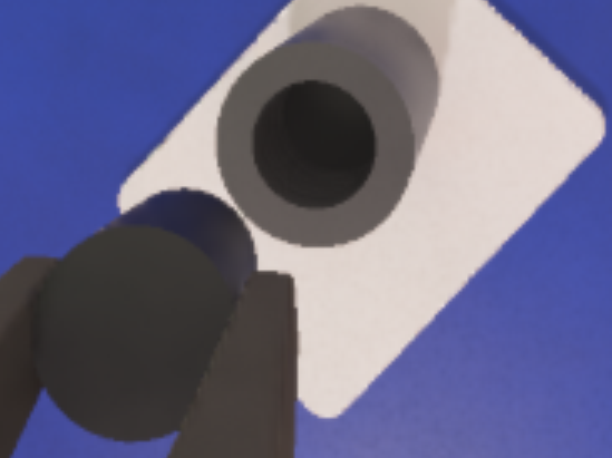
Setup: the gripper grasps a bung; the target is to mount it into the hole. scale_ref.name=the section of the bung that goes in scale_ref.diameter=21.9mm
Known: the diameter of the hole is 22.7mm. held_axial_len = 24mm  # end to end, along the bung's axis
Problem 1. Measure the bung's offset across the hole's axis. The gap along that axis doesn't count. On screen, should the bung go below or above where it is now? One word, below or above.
above
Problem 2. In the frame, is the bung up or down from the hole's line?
It's down from the line in the frame.
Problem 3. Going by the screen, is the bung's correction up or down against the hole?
The correction is up on the screen.
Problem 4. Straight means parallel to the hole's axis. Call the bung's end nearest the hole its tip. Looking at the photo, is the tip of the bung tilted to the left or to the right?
To the left.
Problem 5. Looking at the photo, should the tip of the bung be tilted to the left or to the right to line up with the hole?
To the right.
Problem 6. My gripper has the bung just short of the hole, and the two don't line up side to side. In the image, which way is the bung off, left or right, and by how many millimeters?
Left, 8.7 mm
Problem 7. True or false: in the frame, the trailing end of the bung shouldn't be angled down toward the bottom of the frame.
False
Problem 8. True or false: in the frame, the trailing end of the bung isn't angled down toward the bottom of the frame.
True
